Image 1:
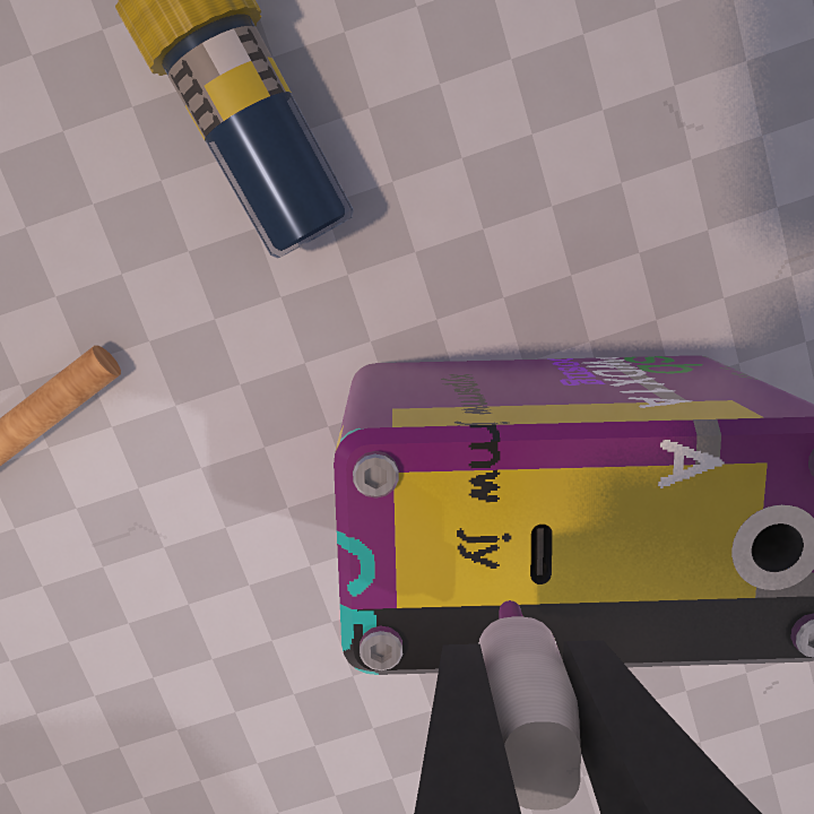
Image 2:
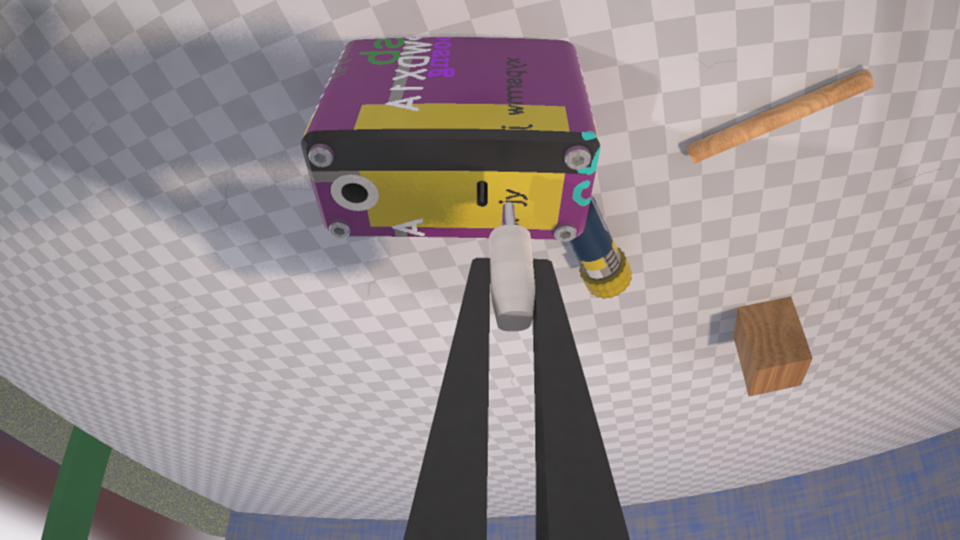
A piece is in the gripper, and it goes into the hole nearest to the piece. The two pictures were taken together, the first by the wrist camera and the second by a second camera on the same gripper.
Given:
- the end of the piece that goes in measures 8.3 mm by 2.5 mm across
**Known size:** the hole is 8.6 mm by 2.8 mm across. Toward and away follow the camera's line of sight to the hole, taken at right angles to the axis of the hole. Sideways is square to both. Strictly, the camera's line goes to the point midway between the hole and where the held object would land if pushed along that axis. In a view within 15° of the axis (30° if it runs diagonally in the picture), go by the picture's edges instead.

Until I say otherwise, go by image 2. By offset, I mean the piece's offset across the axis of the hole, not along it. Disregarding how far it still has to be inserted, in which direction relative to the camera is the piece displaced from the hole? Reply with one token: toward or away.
toward

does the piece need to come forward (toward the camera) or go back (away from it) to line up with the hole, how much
back, 4.6 mm

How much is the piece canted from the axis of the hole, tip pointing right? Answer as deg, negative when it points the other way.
-2

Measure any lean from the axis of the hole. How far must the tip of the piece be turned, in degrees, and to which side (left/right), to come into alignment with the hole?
2 degrees, right

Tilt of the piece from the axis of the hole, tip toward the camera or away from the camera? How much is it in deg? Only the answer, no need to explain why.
Toward, 5°

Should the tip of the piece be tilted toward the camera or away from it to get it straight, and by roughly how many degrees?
Away from the camera, 5°
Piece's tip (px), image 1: (509, 632)
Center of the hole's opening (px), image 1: (541, 554)
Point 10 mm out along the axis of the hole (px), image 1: (556, 588)
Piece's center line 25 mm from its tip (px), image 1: (539, 754)
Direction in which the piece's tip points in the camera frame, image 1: [0.02, -0.15, 0.99]
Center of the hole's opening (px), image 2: (482, 194)
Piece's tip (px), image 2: (507, 214)
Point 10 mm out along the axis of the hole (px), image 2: (481, 223)
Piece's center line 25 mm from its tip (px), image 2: (514, 313)
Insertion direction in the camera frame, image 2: [0.02, -0.77, 0.64]
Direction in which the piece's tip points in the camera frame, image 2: [-0.02, -0.82, 0.57]
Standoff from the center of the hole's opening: 11.5 mm
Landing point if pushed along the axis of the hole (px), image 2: (507, 179)
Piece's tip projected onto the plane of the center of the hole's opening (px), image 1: (497, 588)
